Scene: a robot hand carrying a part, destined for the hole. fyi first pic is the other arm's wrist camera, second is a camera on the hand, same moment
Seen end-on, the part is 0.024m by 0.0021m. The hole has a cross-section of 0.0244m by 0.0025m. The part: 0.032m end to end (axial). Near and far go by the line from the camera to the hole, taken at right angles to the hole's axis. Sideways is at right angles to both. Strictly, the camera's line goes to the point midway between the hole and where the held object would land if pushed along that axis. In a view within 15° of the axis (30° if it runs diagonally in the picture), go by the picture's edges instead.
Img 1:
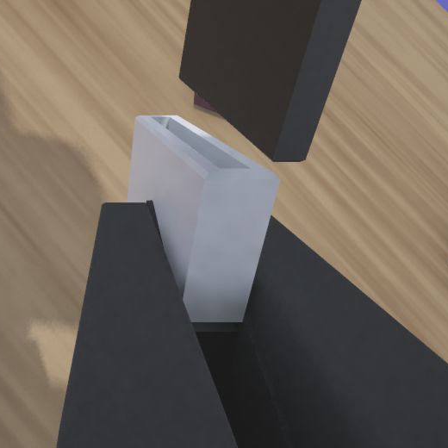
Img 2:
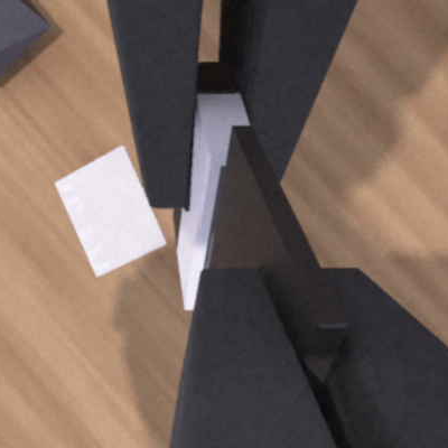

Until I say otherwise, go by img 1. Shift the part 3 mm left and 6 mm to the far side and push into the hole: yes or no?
No. Swing the part's rear end 7° to the far side, pivoting on its leading end. Then make that move, and guide it straight in.
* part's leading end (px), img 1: [224, 110]
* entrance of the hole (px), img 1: [188, 136]
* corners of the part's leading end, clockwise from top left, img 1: [178, 79], [197, 79], [304, 163], [271, 163]
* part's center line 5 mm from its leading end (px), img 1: [239, 46]
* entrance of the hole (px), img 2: [216, 243]
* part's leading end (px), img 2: [224, 221]
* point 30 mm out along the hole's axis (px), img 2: [254, 439]
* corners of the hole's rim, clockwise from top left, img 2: [220, 165], [241, 165], [213, 304], [196, 304]
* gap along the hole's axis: 4 mm
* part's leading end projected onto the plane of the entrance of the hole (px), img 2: [220, 202]
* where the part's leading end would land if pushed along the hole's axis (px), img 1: [216, 152]
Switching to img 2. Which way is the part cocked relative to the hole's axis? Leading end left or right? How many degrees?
left, 3°
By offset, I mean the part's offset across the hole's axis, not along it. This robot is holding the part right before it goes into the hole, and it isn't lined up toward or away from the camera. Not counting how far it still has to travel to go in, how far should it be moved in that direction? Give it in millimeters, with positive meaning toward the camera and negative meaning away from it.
-7 mm
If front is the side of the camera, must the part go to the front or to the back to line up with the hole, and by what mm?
To the back, 7 mm.
